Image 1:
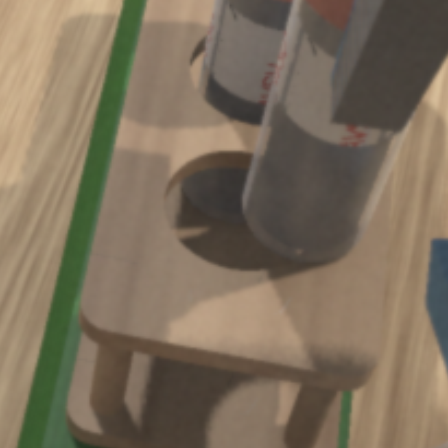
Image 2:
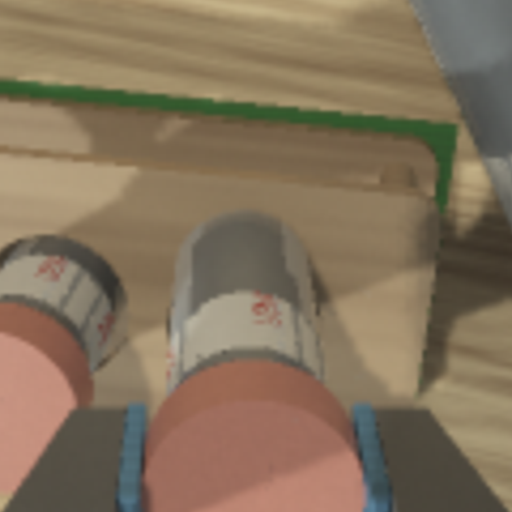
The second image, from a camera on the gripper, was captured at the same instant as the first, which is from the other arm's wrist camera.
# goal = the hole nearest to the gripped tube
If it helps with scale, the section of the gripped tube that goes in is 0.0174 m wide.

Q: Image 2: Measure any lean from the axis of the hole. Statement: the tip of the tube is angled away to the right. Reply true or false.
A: false
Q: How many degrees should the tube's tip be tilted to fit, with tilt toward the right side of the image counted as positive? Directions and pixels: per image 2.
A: 7°
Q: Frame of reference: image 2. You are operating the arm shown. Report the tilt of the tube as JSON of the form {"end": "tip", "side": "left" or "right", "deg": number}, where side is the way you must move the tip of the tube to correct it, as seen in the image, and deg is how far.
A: {"end": "tip", "side": "right", "deg": 7}
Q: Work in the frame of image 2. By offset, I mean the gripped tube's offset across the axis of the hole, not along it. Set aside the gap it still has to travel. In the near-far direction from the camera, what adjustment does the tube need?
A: Move it farther from the camera.
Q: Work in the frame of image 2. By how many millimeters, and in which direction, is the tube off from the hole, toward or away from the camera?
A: 8.4 mm toward the camera
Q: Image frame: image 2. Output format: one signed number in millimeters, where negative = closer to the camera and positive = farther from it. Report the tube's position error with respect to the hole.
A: -8.4
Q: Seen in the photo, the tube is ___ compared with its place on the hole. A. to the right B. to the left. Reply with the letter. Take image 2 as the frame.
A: B
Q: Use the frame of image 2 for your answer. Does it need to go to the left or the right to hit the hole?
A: right
